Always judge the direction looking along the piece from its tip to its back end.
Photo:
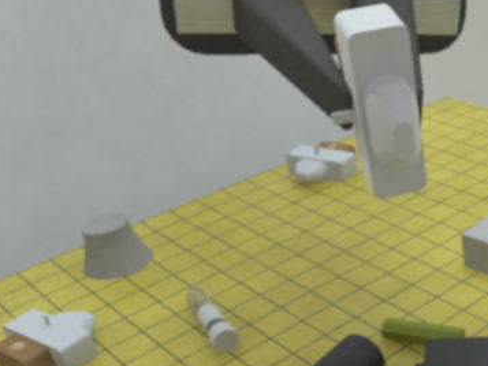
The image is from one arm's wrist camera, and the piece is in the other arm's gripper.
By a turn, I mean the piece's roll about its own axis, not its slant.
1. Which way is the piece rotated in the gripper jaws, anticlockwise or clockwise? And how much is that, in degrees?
Anticlockwise, 11°
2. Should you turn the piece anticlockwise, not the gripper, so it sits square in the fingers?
No
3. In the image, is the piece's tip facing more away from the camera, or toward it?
Toward
